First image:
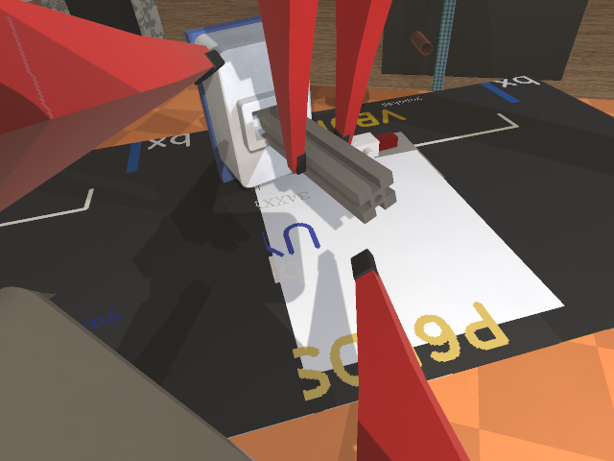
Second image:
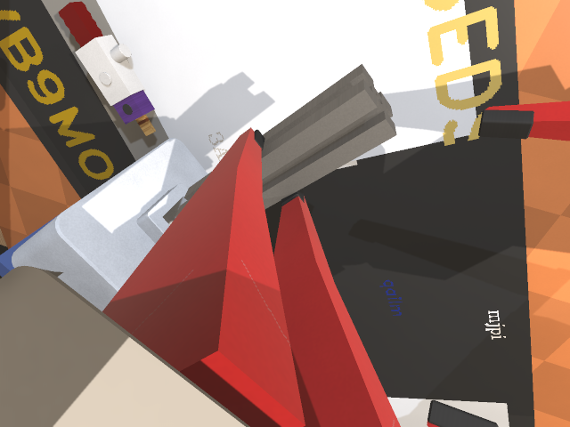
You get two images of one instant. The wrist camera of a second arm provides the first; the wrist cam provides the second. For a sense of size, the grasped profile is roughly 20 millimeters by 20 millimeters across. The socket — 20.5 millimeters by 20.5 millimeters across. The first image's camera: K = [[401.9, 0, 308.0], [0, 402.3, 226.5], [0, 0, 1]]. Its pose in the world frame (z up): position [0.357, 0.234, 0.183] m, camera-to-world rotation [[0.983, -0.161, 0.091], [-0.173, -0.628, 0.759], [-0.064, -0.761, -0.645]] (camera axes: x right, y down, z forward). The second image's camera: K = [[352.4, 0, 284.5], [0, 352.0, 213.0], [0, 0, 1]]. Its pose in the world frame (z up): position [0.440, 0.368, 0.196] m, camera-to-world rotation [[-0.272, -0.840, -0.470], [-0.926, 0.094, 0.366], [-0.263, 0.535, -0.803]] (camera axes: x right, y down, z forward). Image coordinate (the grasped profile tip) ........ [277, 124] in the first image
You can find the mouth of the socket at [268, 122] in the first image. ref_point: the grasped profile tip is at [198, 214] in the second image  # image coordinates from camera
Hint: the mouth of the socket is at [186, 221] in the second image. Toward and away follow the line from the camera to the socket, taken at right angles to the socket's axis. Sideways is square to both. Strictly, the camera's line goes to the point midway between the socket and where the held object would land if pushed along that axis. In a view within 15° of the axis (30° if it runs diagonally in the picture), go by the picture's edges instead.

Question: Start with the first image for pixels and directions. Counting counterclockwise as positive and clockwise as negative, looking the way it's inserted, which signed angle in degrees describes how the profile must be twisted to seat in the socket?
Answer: -14°

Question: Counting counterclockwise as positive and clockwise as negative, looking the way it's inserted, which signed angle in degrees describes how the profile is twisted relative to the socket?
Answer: 14°

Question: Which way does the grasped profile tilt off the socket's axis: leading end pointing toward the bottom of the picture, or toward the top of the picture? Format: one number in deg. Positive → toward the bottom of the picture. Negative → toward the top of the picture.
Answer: 2

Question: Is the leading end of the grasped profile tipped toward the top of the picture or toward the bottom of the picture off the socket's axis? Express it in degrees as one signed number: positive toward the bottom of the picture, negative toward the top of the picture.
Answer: 2

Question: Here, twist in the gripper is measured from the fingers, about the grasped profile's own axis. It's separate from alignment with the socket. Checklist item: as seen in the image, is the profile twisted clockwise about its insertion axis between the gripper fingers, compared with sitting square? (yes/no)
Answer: No

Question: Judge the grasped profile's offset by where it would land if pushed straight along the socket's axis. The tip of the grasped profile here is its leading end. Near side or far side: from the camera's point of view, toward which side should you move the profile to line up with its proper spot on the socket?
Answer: Far side

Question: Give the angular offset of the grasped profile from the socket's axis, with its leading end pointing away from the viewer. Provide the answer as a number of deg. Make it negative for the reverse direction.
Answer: -1
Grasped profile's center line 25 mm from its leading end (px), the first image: [297, 139]
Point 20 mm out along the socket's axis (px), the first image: [282, 134]
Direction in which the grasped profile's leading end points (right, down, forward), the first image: [-0.53, -0.52, 0.67]
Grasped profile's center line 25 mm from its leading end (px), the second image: [233, 191]
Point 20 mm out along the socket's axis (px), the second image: [213, 206]
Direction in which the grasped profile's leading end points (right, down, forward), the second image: [-0.76, 0.40, 0.52]
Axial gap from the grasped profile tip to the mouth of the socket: 0.0122 m
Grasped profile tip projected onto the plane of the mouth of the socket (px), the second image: [182, 223]
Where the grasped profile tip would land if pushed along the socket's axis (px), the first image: [269, 117]

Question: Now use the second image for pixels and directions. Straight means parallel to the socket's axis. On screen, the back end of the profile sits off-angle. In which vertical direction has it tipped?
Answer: Up

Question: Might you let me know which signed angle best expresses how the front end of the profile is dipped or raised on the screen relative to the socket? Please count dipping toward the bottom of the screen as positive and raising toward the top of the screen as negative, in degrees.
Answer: +2°
